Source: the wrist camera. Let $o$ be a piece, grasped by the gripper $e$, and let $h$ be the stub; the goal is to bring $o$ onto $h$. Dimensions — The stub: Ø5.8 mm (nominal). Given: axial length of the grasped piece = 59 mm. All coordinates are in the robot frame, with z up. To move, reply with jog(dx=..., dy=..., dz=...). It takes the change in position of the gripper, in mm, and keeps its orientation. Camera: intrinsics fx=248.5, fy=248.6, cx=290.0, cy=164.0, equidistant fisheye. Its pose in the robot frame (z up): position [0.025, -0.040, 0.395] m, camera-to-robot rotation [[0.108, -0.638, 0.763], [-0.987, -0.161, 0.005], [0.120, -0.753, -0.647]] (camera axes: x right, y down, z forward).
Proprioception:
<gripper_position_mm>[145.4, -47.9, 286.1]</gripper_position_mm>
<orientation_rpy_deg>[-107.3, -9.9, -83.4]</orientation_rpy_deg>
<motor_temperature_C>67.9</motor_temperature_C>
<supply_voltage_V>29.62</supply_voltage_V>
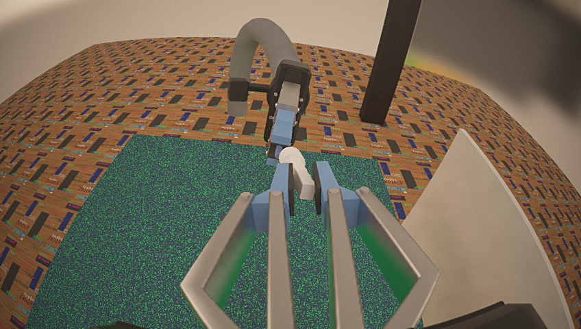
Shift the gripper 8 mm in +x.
jog(dx=8.0, dy=0.0, dz=0.0)
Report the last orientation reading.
[-107.3, -9.9, -83.4]
